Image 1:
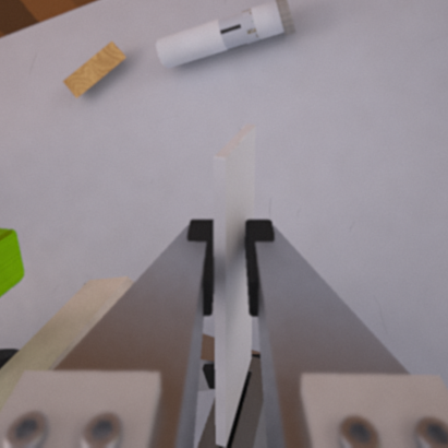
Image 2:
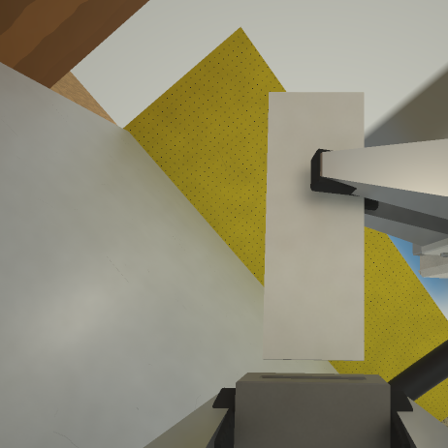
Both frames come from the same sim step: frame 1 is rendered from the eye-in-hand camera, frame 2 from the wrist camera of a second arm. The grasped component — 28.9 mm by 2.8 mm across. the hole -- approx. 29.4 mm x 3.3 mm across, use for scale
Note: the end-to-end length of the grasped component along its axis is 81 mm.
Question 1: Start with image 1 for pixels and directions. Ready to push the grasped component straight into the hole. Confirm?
Yes. It's lined up and straight, so slide it straight in.
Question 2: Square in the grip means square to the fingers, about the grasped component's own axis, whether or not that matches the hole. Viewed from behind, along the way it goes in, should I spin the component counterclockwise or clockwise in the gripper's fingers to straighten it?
counterclockwise
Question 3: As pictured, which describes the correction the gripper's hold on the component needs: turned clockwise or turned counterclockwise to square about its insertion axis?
It needs to be turned counterclockwise.
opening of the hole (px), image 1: (235, 410)
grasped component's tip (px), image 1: (235, 396)
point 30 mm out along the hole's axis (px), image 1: (235, 327)
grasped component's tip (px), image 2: (313, 359)
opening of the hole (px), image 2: (312, 377)
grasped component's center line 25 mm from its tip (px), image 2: (314, 273)
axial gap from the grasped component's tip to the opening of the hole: 5.1 mm
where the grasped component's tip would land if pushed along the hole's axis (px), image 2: (312, 377)
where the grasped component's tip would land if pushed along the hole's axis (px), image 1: (235, 410)
